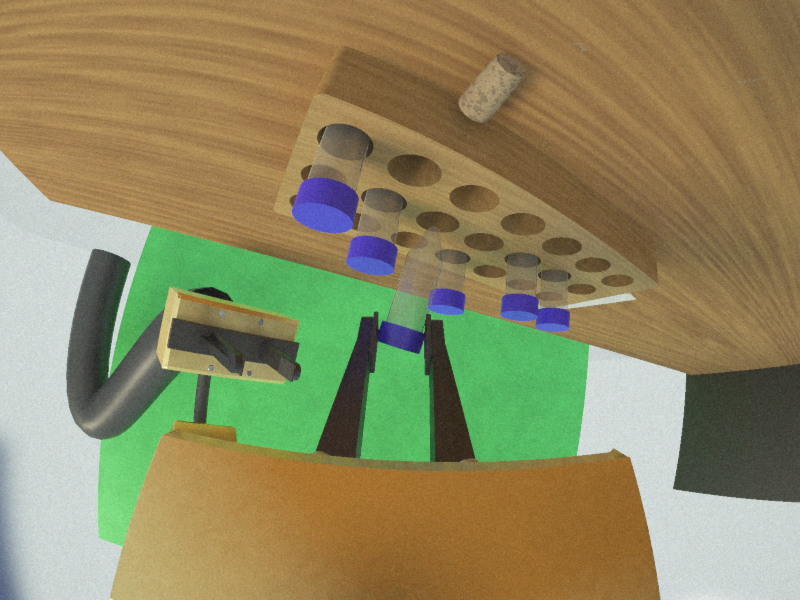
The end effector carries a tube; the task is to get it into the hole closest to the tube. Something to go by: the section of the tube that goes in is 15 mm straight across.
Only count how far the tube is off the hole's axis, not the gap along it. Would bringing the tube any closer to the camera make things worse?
Yes
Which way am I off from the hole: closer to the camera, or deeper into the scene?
Closer to the camera.
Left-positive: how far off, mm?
0.9 mm
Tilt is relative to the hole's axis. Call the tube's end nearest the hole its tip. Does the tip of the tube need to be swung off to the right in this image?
No.
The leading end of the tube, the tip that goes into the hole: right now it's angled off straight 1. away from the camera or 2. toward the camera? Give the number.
2
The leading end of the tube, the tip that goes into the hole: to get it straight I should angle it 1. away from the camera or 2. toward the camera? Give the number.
1
